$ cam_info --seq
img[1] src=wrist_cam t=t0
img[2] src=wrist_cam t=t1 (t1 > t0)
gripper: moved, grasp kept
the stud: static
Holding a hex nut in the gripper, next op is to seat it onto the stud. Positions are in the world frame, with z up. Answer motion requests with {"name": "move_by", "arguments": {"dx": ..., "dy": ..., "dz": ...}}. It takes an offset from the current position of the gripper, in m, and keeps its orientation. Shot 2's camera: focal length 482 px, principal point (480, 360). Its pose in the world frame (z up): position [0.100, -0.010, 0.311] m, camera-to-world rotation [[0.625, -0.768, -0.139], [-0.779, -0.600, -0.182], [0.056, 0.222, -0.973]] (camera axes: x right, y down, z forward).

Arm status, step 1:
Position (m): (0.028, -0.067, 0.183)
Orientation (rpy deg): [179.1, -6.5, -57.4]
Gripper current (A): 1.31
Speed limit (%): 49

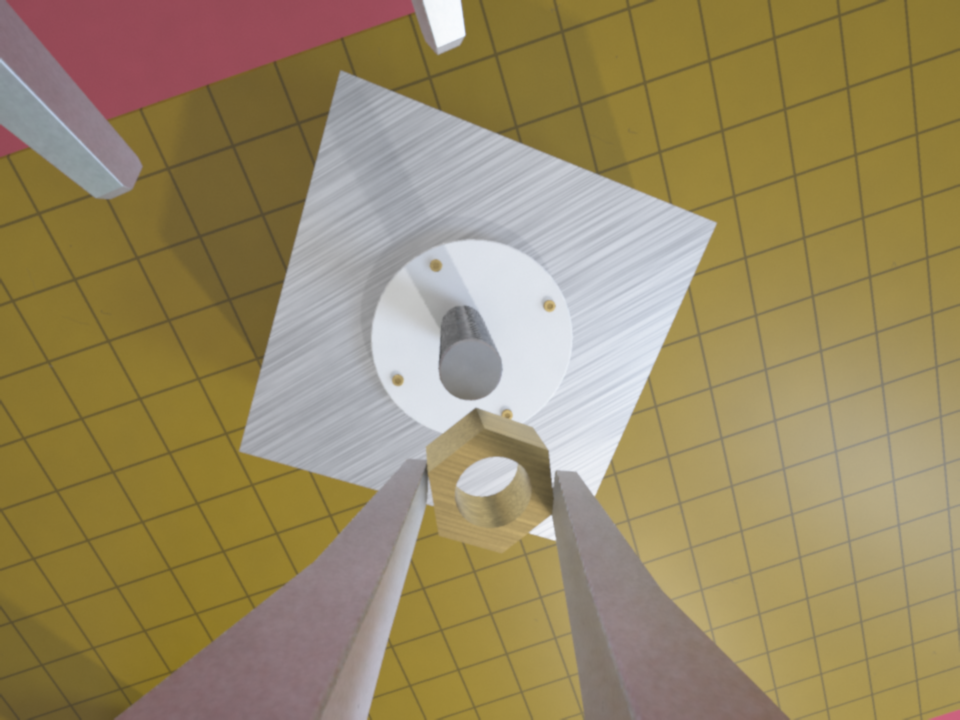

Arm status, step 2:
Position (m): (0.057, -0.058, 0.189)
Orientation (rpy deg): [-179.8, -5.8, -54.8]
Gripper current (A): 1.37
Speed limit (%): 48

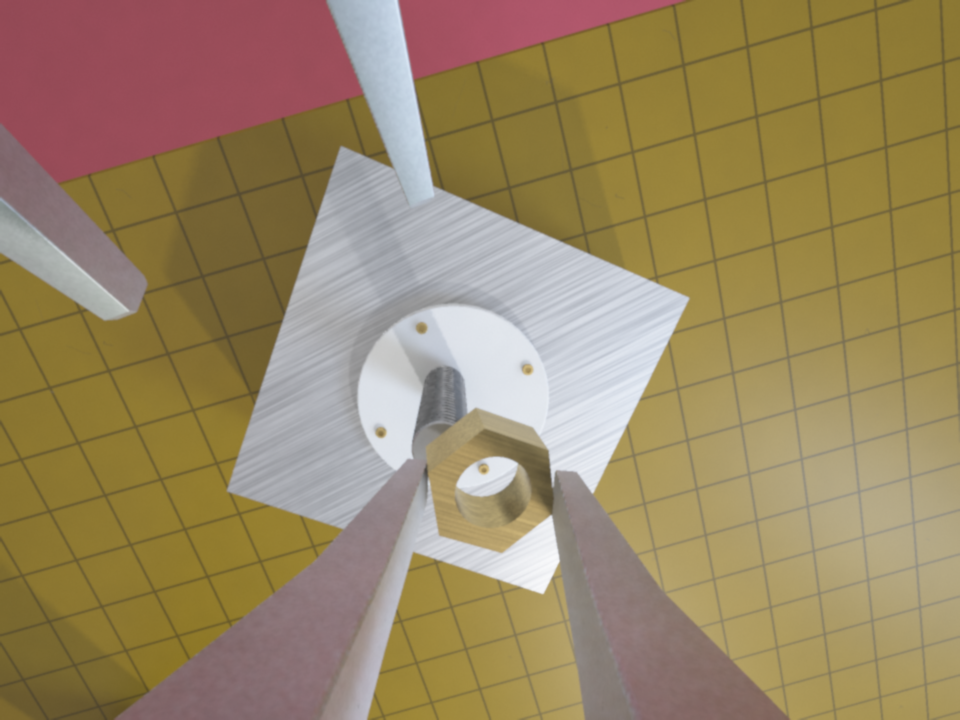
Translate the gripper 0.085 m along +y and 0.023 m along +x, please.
{"name": "move_by", "arguments": {"dx": 0.023, "dy": 0.085, "dz": 0.000}}
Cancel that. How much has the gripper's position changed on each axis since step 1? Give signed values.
(0.029, 0.009, 0.006)
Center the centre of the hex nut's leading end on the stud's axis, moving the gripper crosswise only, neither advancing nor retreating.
{"name": "move_by", "arguments": {"dx": -0.009, "dy": 0.010, "dz": 0.000}}
